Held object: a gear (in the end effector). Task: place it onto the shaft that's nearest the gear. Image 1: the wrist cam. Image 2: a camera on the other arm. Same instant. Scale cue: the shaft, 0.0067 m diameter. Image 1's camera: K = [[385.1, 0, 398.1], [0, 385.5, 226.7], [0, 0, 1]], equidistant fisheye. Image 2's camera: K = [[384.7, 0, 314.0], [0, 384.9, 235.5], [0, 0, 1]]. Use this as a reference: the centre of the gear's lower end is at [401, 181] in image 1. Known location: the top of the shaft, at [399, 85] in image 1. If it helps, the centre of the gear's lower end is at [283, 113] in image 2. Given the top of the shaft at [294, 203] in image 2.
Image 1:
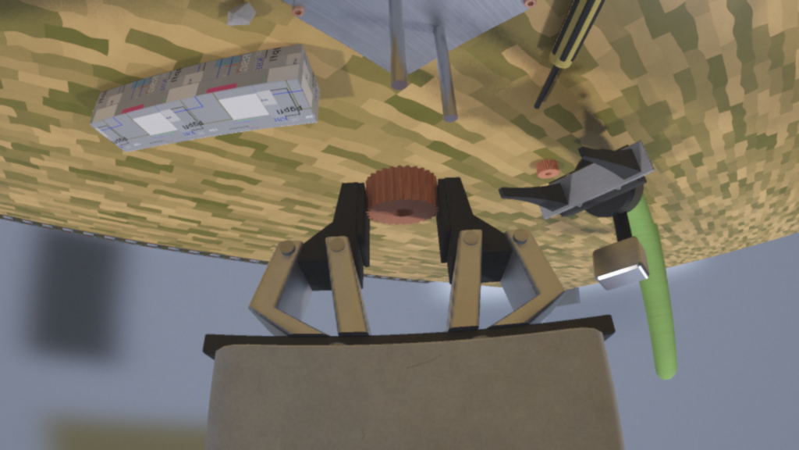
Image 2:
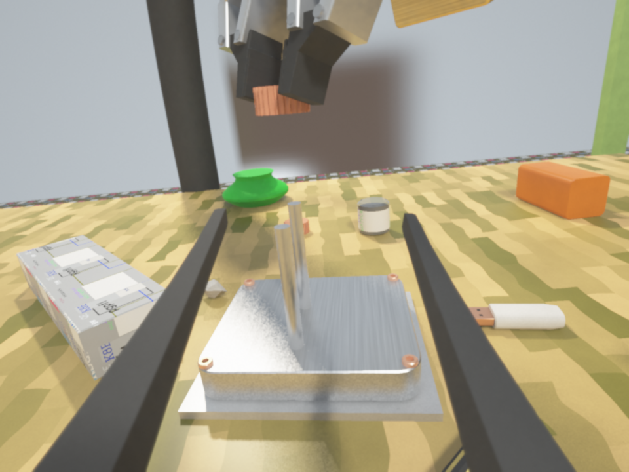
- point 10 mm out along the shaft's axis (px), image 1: [400, 105]
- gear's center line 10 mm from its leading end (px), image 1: [402, 208]
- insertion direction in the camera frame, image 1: [-0.04, -0.95, 0.30]
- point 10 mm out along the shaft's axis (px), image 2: [292, 183]
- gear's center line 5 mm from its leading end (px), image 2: [282, 101]
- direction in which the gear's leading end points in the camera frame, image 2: [0.07, 0.94, 0.34]
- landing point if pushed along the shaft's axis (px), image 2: [293, 202]
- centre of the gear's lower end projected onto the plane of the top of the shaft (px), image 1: [397, 85]
